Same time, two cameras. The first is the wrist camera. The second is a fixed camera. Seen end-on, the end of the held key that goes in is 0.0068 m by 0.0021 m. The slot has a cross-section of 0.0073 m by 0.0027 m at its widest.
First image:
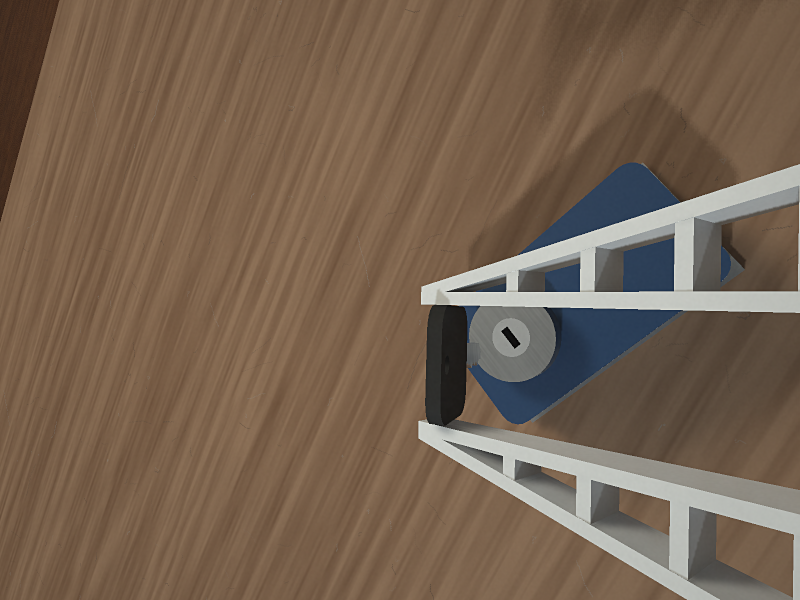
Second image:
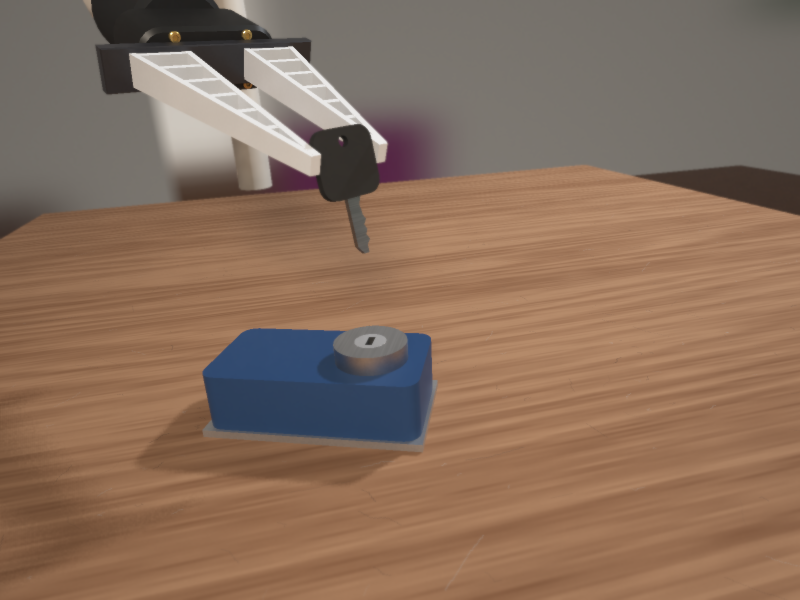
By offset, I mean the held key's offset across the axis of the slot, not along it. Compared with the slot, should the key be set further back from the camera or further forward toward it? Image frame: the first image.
Further back
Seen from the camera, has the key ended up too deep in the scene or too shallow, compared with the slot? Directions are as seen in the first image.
Too shallow
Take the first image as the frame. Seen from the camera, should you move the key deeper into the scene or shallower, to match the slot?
Deeper
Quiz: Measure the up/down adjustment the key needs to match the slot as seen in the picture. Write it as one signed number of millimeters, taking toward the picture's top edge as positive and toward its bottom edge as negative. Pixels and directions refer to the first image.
+2.5 mm
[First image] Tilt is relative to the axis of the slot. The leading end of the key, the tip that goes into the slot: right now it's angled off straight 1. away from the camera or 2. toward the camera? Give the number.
1
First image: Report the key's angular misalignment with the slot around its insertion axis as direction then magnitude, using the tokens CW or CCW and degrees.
CW 40
